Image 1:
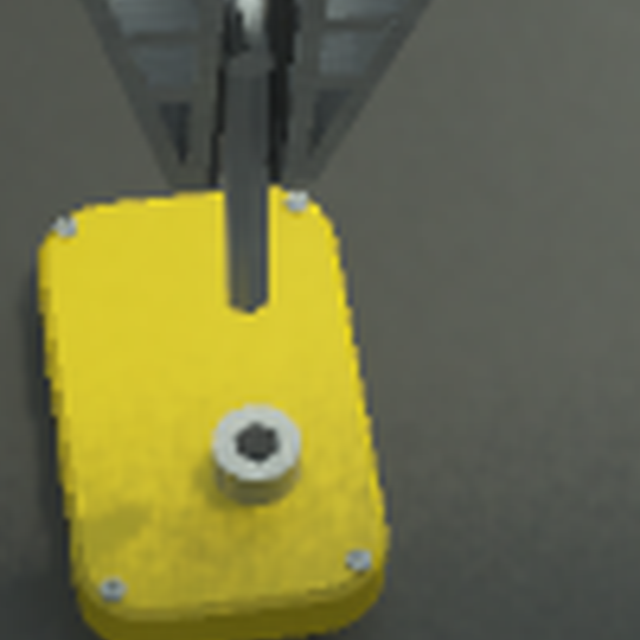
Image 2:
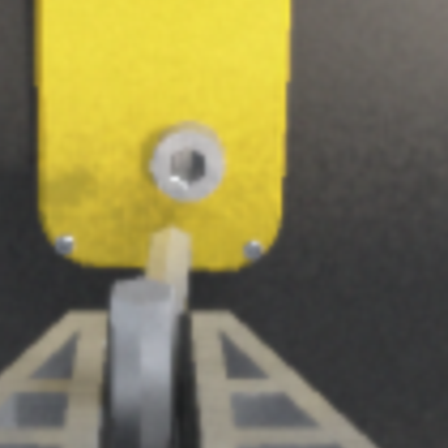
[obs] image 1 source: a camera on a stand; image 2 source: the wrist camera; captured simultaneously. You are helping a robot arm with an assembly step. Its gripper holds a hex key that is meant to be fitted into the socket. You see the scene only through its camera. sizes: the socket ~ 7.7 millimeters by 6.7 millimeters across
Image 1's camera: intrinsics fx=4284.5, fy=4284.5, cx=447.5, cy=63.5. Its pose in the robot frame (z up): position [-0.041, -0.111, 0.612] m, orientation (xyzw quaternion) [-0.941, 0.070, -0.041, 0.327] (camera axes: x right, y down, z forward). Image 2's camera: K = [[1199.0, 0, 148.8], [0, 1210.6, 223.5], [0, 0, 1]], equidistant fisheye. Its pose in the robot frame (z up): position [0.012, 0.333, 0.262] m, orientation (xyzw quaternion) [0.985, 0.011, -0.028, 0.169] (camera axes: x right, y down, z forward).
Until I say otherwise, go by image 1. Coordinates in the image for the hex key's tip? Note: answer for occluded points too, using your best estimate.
(246, 297)
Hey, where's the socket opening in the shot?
(256, 442)
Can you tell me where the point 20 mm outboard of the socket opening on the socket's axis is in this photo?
(256, 371)
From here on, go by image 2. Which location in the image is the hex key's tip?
(171, 245)
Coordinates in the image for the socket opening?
(187, 166)
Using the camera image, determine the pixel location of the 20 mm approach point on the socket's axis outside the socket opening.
(184, 198)
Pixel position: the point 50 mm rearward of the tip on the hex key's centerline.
(151, 403)
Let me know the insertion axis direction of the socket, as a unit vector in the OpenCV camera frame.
[0.06, -0.33, 0.94]
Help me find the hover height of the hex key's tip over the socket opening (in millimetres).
41.5 mm
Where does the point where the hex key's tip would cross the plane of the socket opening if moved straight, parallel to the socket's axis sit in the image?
(180, 170)
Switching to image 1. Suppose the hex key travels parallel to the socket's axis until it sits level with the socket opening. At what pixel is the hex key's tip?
(247, 447)
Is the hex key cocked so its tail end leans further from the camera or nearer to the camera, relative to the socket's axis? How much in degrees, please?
Nearer, 2.9 degrees
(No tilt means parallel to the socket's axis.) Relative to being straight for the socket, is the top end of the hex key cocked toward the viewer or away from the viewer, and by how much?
Toward the viewer, 2.9°
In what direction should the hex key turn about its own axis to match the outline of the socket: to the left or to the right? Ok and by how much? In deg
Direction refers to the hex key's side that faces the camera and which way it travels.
Unclear from this view: somewhere between 26.0 degrees left and 3.0 degrees right. I'd look again from closer, or from another side.
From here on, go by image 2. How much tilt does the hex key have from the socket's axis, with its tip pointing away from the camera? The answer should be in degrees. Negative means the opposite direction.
-2.9
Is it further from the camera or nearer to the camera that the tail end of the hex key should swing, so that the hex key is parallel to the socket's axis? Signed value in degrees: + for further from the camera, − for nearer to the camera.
-2.9
